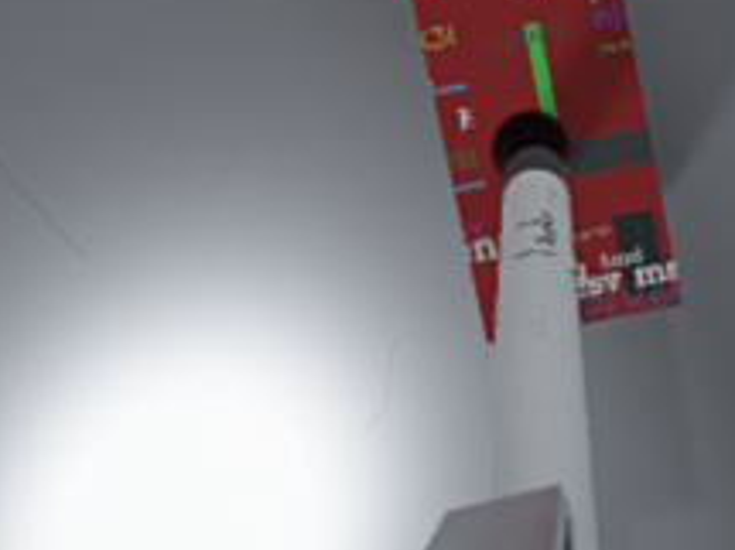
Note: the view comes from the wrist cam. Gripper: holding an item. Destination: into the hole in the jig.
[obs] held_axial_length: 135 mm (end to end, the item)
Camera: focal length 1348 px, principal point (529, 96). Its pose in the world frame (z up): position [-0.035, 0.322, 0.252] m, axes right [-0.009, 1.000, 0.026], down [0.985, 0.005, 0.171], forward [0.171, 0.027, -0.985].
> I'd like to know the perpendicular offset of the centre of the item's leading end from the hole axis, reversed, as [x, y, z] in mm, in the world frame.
[-4.3, -0.9, 0.0]

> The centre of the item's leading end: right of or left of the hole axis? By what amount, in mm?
right, 1 mm

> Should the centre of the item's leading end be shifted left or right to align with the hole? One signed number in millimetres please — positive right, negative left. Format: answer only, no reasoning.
-1

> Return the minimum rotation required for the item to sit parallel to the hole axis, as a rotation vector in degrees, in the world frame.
[-1, -5, 0]

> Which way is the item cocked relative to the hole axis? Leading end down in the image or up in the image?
up

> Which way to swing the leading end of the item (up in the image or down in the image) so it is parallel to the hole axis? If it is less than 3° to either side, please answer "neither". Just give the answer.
down

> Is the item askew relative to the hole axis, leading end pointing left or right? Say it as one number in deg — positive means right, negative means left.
1

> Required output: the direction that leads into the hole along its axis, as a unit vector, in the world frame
[0.00, 0.00, -1.00]

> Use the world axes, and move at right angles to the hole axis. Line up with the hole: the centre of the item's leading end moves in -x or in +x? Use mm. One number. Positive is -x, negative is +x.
4

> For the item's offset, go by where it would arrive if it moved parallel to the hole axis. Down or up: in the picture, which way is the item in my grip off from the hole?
down

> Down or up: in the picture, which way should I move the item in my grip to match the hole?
up
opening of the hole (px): (530, 149)
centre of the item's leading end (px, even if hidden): (535, 175)
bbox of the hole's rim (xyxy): [492, 111, 569, 186]

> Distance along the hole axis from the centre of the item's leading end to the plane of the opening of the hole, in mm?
Hard to tell when looking along the axis: roughly 0 to 17 mm. A look from the side would settle it.
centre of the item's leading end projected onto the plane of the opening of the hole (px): (535, 173)
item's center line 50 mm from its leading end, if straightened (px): (546, 256)
